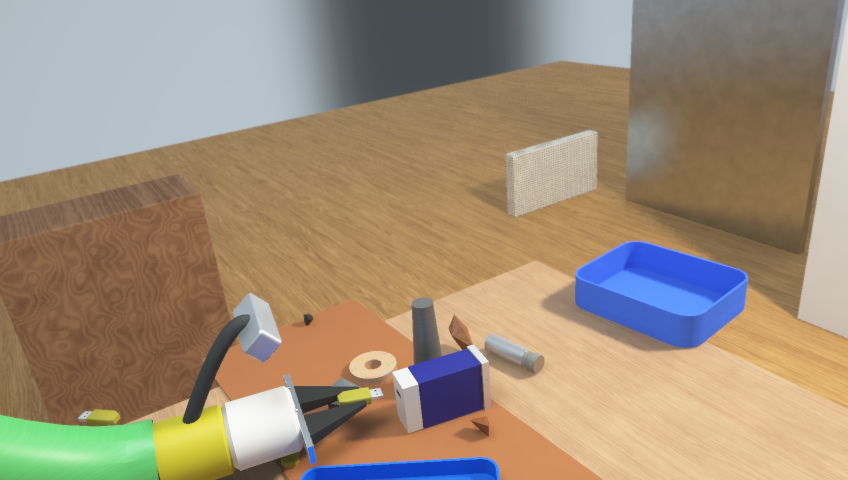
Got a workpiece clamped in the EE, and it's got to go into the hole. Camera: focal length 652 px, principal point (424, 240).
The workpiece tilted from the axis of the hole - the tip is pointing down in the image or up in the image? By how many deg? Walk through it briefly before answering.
Tip at (381, 393)
30 mm back along its center line: (351, 398)
If it were straight, that would be at (352, 402)
The difference has a component of 3.8 px up in the image
At about 1.06 px/mm, that's 3.8 / 1.06 = 3.6 mm
Its back end leans asin(3.6 / 30) = 7° that way, so its tip points down in the image
Final answer: 7° down
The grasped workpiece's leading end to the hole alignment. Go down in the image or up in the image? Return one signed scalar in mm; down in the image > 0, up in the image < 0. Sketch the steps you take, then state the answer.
Tip at (381, 393), hole at (398, 393)
Gap along the axis ≈ 14.4 mm
Pushed straight in, it lands at (395, 388)
Its miss has a component of 5.1 px up in the image
Scale that way ≈ 1.04 px/mm
Offset = 5.1 / 1.04 = 4.9 mm
Final answer: 4.9
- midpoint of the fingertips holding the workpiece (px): (362, 396)
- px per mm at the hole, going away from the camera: 0.2
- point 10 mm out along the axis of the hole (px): (388, 396)
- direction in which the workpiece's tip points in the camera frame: [0.95, -0.10, 0.30]
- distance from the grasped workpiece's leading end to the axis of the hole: 8.6 mm
